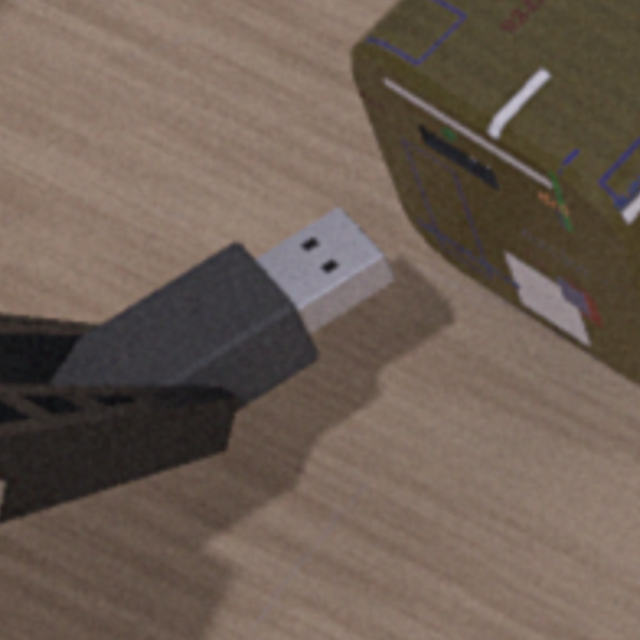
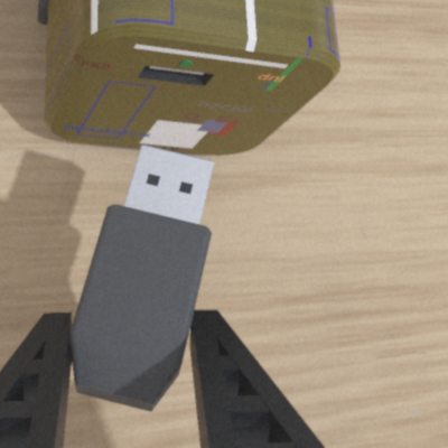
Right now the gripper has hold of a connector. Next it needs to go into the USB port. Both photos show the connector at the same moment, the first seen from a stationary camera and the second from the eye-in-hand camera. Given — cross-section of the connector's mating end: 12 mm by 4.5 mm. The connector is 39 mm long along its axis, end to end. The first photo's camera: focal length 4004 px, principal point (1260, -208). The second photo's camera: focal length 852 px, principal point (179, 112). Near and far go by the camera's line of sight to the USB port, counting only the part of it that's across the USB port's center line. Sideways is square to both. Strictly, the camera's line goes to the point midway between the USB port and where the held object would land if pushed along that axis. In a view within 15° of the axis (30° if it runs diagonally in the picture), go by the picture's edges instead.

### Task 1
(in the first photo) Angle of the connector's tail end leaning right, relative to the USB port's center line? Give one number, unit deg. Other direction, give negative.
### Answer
-14
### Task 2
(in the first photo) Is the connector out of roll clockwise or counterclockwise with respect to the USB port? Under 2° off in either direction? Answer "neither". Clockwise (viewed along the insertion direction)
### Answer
Counterclockwise
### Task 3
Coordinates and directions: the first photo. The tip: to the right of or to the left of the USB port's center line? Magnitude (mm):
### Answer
1 mm left
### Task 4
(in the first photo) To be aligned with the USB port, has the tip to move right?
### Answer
Yes
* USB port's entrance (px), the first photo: (458, 157)
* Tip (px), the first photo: (368, 242)
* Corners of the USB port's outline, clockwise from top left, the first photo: (416, 122), (493, 170), (500, 192), (424, 144)
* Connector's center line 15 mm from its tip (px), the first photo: (257, 312)
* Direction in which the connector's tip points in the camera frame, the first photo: [0.78, -0.50, 0.38]
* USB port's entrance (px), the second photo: (175, 76)
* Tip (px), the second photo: (177, 158)
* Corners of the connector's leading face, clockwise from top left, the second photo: (141, 143), (214, 160), (211, 172), (140, 155)
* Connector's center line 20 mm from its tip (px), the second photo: (146, 274)
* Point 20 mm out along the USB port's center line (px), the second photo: (179, 188)
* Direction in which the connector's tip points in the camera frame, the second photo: [0.23, -0.85, 0.48]
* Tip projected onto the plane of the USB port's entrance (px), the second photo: (174, 74)
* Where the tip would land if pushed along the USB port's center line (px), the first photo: (454, 152)
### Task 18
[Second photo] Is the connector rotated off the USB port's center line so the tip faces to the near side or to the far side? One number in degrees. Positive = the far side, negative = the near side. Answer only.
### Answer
+6
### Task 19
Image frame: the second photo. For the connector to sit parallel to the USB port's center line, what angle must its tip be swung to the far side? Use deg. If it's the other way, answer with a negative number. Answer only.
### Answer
-6
